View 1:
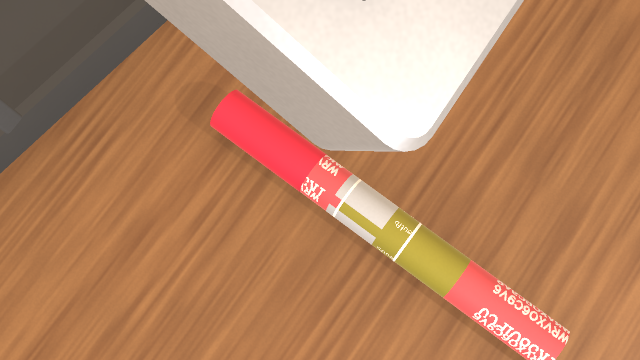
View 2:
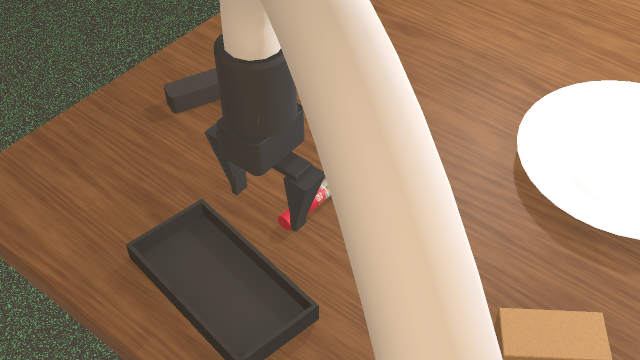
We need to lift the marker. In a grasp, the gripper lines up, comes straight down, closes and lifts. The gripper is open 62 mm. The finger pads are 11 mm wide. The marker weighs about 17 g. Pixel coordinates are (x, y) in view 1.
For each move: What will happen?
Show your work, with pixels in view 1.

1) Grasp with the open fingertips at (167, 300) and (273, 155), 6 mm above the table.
Way in: a finger hits the marker at (260, 129).
Answer: A finger hits the marker on the way in.
